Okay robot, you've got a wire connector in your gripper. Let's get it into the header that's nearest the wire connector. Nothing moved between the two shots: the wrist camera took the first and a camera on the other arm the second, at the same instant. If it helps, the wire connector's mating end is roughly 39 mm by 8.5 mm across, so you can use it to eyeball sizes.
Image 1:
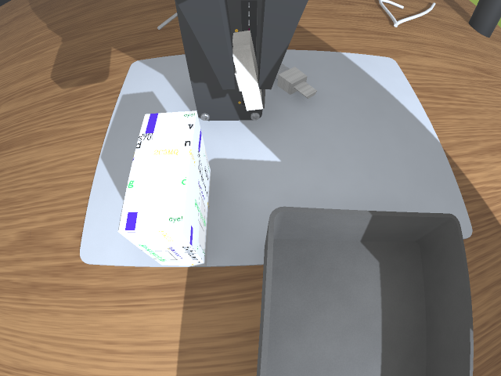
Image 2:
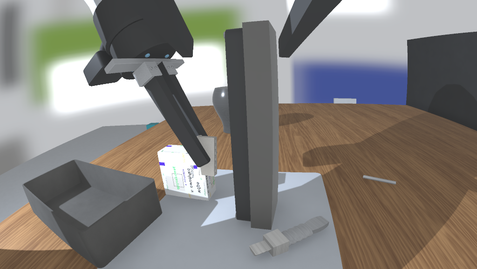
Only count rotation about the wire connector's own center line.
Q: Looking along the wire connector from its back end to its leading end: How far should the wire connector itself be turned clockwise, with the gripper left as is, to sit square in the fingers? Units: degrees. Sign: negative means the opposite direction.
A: +10
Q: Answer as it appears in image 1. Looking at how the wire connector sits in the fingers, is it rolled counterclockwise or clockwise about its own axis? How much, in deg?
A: Counterclockwise, 10°
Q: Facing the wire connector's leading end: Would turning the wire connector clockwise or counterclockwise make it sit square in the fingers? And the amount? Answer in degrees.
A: Counterclockwise, 10°
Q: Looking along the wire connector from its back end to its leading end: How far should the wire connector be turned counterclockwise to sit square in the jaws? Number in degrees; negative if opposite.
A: -10
